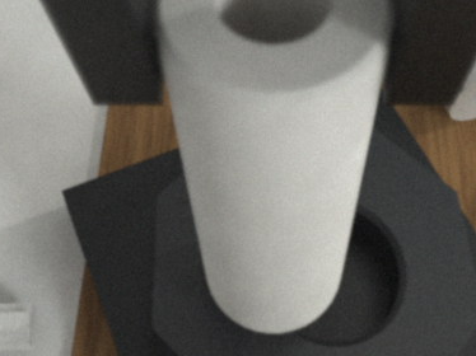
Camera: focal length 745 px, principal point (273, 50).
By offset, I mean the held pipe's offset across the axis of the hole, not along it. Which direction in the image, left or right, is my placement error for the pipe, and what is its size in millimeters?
Left, 15 mm
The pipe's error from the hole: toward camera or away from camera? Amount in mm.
Toward camera, 10 mm.
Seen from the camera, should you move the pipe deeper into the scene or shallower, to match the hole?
Deeper
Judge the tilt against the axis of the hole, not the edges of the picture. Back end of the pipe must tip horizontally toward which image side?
Right
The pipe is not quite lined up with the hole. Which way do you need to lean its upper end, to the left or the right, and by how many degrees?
To the right, 5°
